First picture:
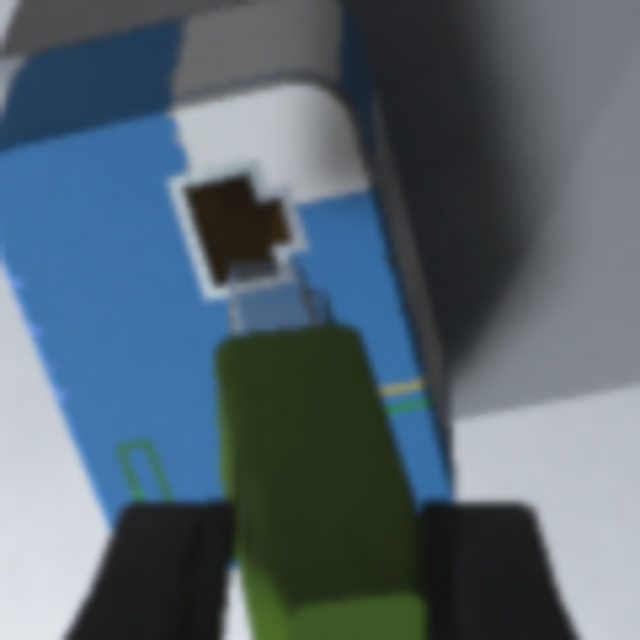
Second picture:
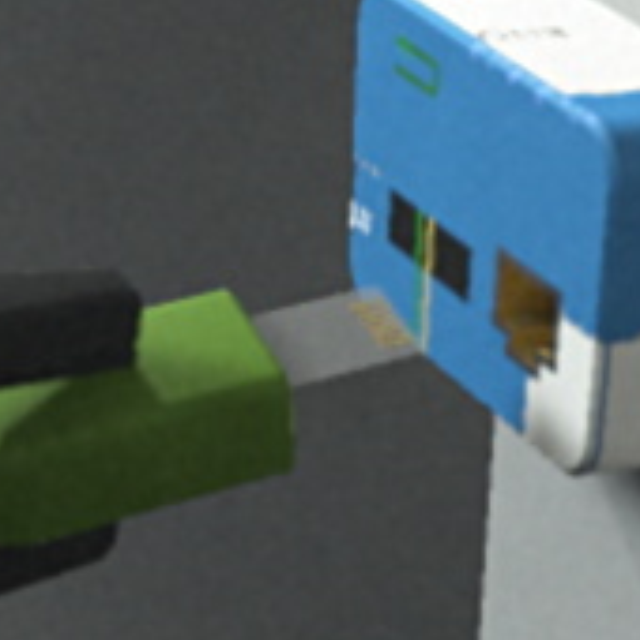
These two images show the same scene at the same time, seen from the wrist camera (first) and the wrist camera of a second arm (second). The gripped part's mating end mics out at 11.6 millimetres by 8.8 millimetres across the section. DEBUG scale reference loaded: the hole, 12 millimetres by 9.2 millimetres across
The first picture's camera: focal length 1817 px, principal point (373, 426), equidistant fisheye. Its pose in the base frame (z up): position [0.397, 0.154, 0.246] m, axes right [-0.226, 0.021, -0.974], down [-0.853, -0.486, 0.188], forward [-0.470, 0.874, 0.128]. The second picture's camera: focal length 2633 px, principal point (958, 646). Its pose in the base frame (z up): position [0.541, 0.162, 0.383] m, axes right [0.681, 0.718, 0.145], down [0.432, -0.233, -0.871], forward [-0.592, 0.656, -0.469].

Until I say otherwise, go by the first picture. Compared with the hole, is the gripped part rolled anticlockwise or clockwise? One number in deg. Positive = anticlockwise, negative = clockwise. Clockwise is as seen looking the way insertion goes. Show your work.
Across its tip, its midline runs from (218, 319) to (312, 310)
Matched to the hole, that would run from (220, 328) to (311, 300)
So it's rolled about 14° clockwise
So: -14
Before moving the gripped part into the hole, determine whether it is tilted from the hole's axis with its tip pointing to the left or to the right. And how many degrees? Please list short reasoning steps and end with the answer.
Tip at (265, 314)
30 mm back along its center line: (317, 516)
If it were straight, that would be at (250, 518)
The difference has a component of 66.6 px to the right
At about 12.62 px/mm, that's 66.6 / 12.62 = 5.3 mm
Its rear end leans asin(5.3 / 30) = 10° that way, so its tip points to the left
So: left, 10 degrees
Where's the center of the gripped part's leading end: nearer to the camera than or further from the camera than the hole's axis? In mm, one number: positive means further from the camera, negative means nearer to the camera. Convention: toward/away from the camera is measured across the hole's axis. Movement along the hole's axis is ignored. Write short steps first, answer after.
The first picture: tip at (265, 314), hole at (231, 231)
The second picture: tip at (403, 342), hole at (526, 308)
Let g be the gap along the axis, d the offset away from the first picture's camera, and s the offset to the right in the first picture
s ≈ 4.0 mm
In the first picture it looks 7.3 mm out along the axis: 0.5 g + 0.86 d - 0.02 s = 7.3
In the second picture it looks 12.8 mm out along the axis: 0.89 g + 0.33 d + 0.32 s = 12.8
Solving: g = 12.4 mm, d = 1.3 mm
So: 1.3
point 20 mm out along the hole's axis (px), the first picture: (218, 343)
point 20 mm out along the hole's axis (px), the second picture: (346, 329)
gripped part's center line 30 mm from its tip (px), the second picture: (114, 418)
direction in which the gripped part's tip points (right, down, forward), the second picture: [0.84, -0.30, 0.46]
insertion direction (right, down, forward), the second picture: [0.80, -0.18, 0.58]
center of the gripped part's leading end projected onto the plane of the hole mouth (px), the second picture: (512, 329)
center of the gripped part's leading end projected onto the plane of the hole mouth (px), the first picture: (271, 246)
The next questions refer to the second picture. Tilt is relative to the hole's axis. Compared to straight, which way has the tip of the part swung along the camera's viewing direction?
Toward the camera
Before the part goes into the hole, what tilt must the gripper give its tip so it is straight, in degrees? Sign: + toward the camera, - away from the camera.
-7°
